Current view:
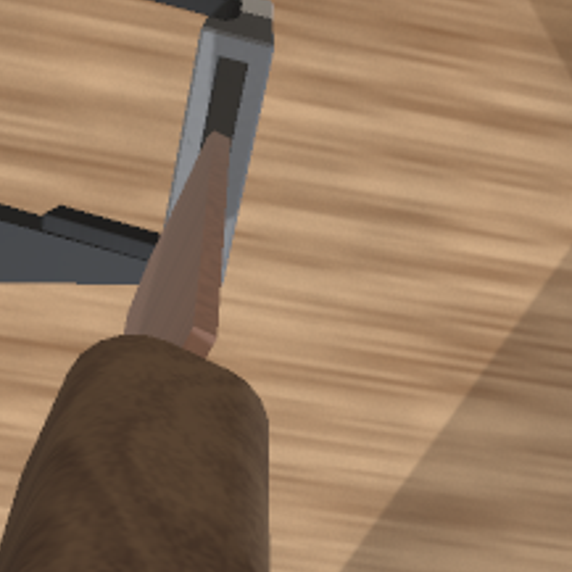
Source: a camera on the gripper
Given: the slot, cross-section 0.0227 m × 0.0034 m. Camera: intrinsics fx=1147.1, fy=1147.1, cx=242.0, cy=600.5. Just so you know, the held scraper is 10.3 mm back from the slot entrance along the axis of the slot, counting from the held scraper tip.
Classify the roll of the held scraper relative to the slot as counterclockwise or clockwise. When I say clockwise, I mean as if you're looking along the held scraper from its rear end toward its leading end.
Clockwise
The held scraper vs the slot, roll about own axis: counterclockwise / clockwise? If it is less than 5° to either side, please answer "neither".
Clockwise
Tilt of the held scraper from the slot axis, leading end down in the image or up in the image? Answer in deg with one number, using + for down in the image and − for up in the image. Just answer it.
-7
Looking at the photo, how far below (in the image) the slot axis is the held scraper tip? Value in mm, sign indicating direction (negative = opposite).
+2
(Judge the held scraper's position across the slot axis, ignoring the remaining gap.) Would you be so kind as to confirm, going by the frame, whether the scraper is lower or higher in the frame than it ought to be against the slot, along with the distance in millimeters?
Lower, 2 mm
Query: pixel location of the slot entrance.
[211, 165]
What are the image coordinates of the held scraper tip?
[181, 202]
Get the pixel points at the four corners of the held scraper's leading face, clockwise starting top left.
[206, 137], [214, 142], [157, 262], [149, 258]
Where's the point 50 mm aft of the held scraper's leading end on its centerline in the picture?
[144, 438]
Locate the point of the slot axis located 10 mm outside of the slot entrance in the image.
[208, 183]
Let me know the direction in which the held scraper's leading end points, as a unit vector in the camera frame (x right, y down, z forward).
[0.01, -0.62, 0.78]
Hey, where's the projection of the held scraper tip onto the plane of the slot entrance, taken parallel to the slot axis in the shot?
[186, 182]
